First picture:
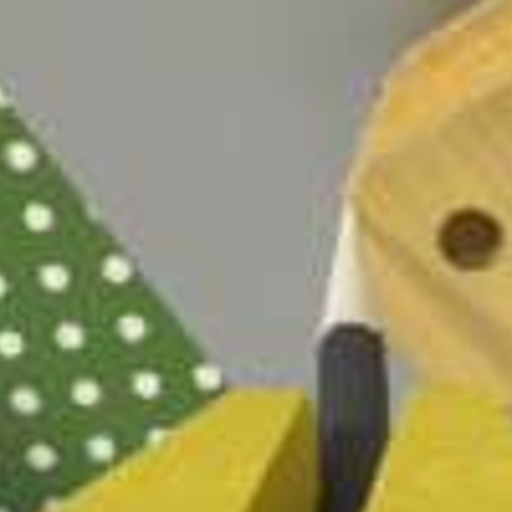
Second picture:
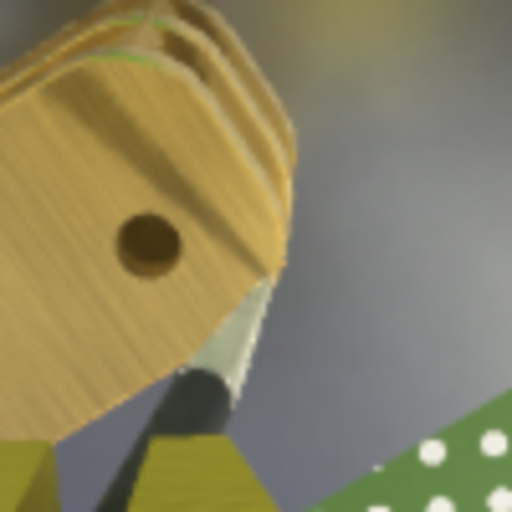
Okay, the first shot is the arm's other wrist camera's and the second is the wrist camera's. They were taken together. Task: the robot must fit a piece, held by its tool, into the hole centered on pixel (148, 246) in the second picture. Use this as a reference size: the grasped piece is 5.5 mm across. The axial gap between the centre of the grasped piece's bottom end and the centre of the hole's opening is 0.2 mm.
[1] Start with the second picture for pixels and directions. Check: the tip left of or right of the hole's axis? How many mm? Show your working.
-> Tip at (268, 278), hole at (148, 246)
Gap along the axis ≈ 0.2 mm
Pushed straight in, it lands at (268, 277)
Its miss has a component of 124.5 px right
Scale that way ≈ 10.54 px/mm
Offset = 124.5 / 10.54 = 11.8 mm
Final answer: 11.8 mm right
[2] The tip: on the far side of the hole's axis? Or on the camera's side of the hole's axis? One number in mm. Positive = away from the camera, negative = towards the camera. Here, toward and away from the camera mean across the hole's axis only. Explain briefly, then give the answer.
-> The second picture: tip at (268, 278), hole at (148, 246)
The first picture: tip at (350, 210), hole at (471, 240)
Let g be the gap along the axis, d the offset away from the second picture's camera, and s the offset to the right in the second picture
s ≈ 11.8 mm
In the second picture it looks -1.0 mm out along the axis: 0.28 g + 0.96 d - 0.09 s = -1.0
In the first picture it looks -0.7 mm out along the axis: 0.34 g - 0.94 d - 0.06 s = -0.7
Solving: g = 0.1 mm, d = 0.0 mm
Final answer: 0.0
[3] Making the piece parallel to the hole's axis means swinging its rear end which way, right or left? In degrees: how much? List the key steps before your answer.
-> Tip at (268, 278)
30 mm back along its center line: (213, 378)
If it were straight, that would be at (253, 378)
The difference has a component of 38.9 px left
At about 12.04 px/mm, that's 38.9 / 12.04 = 3.2 mm
Its rear end leans asin(3.2 / 30) = 6° that way, so its tip points right
Final answer: 6° right
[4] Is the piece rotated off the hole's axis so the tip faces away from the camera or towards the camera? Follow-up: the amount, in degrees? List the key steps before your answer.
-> If it were straight, the piece would be seen about 16° from end-on
It's seen about 19° from end-on
Its rear end leans 19 - 16 = 3° away from the camera, so its tip points towards the camera
Final answer: 3° towards
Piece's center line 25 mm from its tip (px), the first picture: (351, 305)
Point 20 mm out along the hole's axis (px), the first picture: (457, 317)
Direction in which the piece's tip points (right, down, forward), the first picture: [-0.13, -0.44, 0.89]
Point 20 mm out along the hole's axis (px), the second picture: (127, 307)
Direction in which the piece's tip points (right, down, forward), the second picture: [0.09, -0.39, 0.92]
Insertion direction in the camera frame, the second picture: [-0.02, -0.39, 0.92]
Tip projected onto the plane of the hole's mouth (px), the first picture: (350, 209)
